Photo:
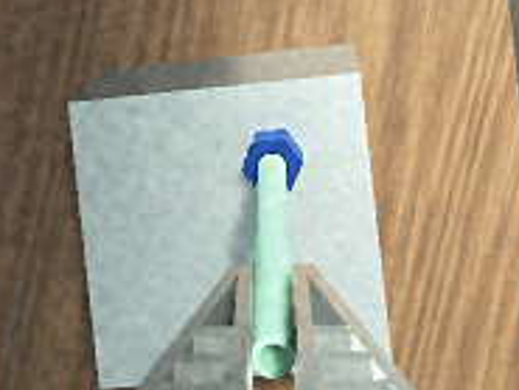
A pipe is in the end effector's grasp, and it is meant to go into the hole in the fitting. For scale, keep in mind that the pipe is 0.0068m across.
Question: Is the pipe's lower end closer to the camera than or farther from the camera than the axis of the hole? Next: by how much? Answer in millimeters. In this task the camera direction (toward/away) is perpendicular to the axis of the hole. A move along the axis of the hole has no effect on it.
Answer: closer, 3.2 mm
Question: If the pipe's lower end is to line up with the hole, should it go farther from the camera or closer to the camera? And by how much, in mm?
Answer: farther, 3.2 mm
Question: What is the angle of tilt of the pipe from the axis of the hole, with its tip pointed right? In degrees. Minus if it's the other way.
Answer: -3.3
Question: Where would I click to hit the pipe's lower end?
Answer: (271, 167)
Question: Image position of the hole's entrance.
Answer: (272, 167)
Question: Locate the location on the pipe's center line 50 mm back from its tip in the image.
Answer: (272, 262)
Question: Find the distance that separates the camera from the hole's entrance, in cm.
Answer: 24.6 cm
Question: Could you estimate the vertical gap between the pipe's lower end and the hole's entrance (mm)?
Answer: 9.1 mm
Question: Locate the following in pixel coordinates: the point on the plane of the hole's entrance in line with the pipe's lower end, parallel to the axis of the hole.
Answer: (273, 155)
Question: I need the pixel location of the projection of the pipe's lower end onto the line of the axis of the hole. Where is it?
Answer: (270, 180)
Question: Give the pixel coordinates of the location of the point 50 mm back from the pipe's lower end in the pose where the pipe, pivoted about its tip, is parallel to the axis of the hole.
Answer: (257, 260)
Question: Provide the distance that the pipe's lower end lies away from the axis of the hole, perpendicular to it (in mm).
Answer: 3.2 mm
